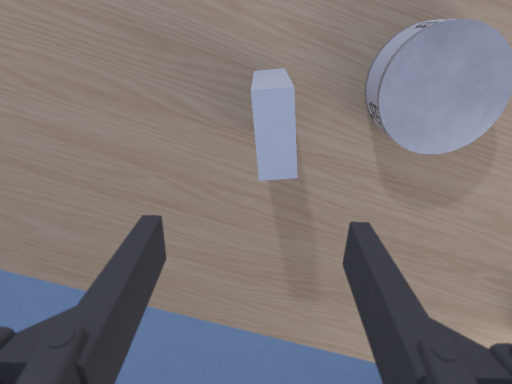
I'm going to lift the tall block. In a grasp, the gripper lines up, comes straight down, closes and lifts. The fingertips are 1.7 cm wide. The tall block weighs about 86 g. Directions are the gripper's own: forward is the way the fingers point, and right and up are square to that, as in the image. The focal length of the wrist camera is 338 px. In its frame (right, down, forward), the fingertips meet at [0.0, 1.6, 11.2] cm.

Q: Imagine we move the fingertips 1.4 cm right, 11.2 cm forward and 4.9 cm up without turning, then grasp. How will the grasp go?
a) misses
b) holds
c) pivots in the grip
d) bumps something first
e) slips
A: a

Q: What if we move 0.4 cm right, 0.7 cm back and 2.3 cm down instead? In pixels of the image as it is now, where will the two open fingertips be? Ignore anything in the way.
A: [178, 305] and [352, 311]

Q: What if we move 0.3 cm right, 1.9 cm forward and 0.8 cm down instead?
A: [185, 227] and [338, 232]

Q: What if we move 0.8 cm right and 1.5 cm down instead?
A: [192, 274] and [363, 279]

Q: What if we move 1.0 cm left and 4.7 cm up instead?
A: [110, 90] and [334, 97]
